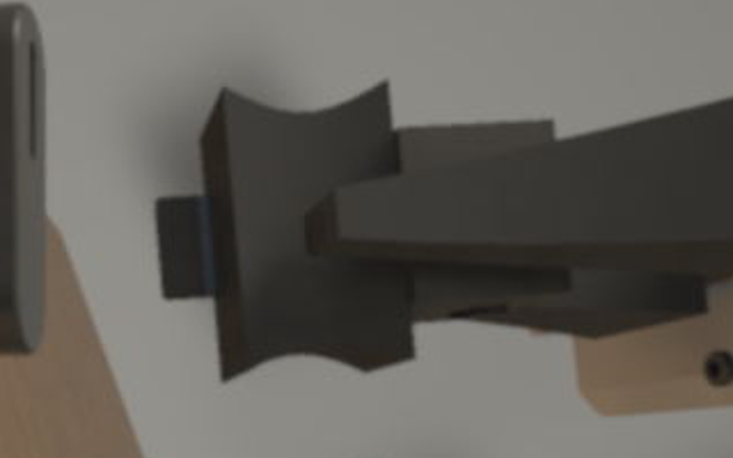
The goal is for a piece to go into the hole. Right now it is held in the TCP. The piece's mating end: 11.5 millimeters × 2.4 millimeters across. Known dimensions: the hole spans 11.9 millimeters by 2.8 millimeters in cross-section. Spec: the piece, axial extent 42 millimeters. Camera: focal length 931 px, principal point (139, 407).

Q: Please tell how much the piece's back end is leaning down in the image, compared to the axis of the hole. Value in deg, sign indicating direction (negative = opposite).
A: -1

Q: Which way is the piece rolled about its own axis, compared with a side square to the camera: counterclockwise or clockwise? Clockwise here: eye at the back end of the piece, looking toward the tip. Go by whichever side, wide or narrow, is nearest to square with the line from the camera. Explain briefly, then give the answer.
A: Across its tip, its midline runs from (154, 201) to (163, 297)
Square to the camera, that would run from (156, 199) to (161, 298)
So it's rolled about 13° clockwise
Answer: Clockwise

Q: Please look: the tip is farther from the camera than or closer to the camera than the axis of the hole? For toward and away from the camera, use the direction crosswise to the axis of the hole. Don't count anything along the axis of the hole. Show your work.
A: Tip at (158, 249), hole at (32, 101)
Gap along the axis ≈ 11.6 mm
Pushed straight in, it lands at (55, 251)
Its miss has a component of 14.6 px farther from the camera
Scale that way ≈ 2.04 px/mm
Offset = 14.6 / 2.04 = 7.2 mm
Answer: Farther

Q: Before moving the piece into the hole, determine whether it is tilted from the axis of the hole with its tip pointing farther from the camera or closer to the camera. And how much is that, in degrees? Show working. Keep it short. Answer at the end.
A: If it were straight, the piece would be seen about 84° from end-on
It's seen about 97° from end-on
Its back end leans 97 - 84 = 13° farther from the camera, so its tip points closer to the camera
Answer: Closer, 13°

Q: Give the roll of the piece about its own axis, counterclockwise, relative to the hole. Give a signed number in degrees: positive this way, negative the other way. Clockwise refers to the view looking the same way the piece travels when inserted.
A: -3
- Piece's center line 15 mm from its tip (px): (292, 240)
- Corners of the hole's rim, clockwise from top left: (29, 37), (36, 48), (36, 163), (29, 156)
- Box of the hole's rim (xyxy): [29, 37, 36, 163]
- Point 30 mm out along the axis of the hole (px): (337, 89)
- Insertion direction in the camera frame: [-0.99, 0.00, 0.12]
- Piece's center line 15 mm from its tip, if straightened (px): (296, 246)
